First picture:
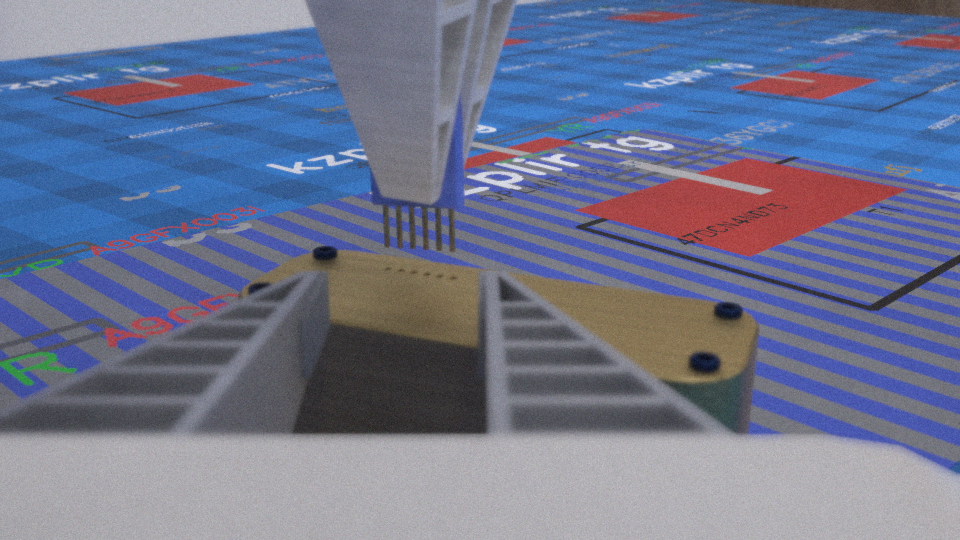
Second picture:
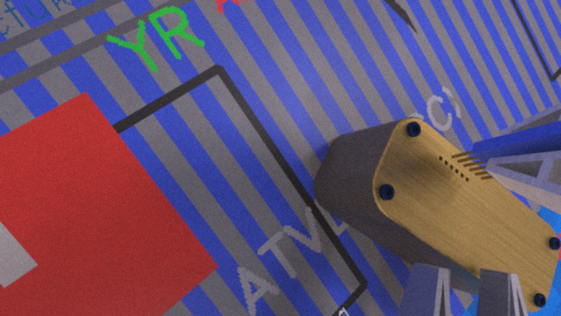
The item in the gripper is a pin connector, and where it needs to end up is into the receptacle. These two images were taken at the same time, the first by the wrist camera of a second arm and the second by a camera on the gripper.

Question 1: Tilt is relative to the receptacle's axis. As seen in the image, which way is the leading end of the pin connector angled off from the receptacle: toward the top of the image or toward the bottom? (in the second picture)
bottom
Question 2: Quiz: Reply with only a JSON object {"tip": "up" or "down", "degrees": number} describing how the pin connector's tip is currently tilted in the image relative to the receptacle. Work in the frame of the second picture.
{"tip": "down", "degrees": 6.0}
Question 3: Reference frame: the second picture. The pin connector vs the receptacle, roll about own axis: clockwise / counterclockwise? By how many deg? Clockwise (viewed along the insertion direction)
counterclockwise, 0.1°
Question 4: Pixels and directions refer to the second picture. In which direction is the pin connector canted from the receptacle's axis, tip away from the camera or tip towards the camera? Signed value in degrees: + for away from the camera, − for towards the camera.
0.4
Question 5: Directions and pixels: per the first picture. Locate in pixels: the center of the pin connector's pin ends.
(419, 249)
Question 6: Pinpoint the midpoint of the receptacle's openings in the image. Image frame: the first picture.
(419, 272)
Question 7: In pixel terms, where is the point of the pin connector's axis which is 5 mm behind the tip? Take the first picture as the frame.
(418, 221)
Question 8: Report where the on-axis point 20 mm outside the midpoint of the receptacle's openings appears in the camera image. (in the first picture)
(418, 163)
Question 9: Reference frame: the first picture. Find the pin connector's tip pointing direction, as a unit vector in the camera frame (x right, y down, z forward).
[0.02, 0.97, 0.25]
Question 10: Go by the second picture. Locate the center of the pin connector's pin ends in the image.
(467, 167)
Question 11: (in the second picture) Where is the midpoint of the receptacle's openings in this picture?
(454, 168)
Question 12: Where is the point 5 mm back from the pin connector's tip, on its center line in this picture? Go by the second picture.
(482, 164)
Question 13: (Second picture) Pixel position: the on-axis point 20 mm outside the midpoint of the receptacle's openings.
(521, 164)
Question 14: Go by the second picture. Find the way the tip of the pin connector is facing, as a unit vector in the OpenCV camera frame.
[-0.37, 0.18, 0.91]
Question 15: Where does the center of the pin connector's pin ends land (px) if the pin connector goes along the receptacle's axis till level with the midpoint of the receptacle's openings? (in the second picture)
(454, 168)
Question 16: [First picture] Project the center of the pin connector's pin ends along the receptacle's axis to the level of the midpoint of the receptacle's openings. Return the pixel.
(419, 272)
